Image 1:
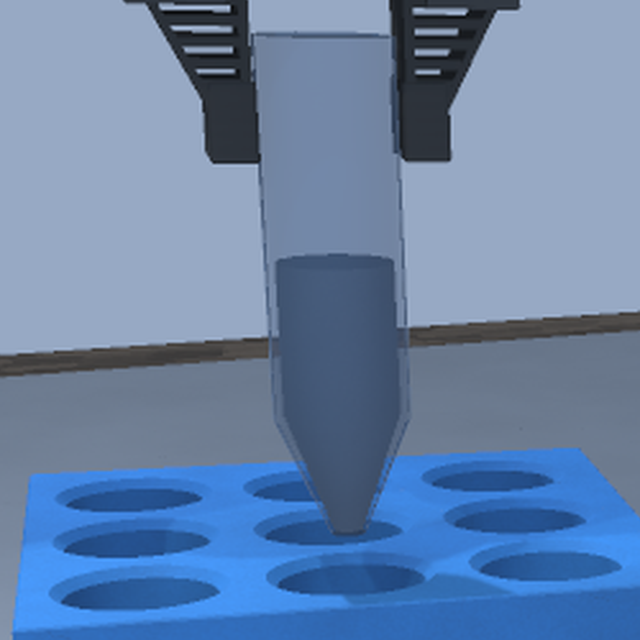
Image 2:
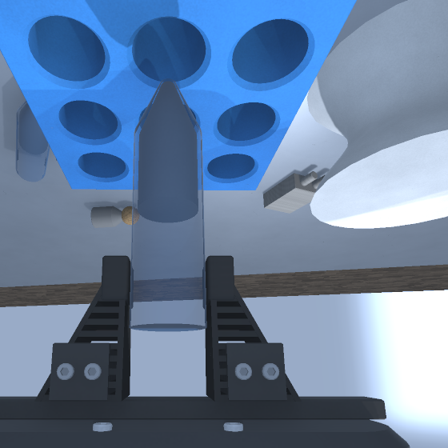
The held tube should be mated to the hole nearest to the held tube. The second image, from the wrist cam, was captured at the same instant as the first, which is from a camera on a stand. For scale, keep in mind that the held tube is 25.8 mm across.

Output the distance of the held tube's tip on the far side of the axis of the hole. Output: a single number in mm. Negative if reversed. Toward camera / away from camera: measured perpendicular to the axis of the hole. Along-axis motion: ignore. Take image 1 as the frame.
6.1
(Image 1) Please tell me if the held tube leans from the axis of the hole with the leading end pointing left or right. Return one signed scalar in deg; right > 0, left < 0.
0
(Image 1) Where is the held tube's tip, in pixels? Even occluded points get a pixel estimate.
[348, 532]
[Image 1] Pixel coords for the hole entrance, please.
[352, 573]
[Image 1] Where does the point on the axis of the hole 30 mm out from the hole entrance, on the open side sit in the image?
[344, 422]
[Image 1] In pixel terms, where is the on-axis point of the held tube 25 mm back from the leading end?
[342, 408]
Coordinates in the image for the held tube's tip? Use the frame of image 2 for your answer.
[168, 84]
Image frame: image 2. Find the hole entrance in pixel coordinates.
[168, 57]
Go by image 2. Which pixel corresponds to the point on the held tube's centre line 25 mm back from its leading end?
[168, 140]
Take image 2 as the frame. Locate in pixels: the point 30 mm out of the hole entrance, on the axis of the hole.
[168, 126]
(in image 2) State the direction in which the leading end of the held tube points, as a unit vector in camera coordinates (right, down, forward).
[0.00, -0.98, 0.22]
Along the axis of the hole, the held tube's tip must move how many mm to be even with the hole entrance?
6.7 mm
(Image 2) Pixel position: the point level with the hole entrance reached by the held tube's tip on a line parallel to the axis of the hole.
[168, 70]
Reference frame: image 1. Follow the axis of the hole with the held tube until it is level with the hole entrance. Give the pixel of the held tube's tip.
[350, 565]
